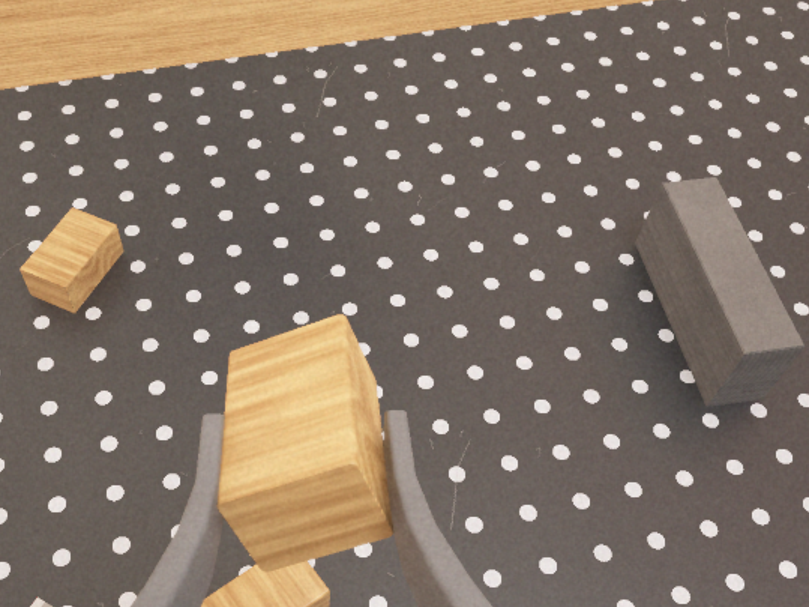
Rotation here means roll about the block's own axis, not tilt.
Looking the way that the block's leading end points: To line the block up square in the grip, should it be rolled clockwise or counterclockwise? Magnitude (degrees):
clockwise, 22 degrees

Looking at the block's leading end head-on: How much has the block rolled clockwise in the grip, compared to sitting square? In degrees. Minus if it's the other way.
22

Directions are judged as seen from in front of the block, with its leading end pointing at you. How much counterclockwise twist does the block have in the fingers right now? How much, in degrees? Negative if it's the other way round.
-22
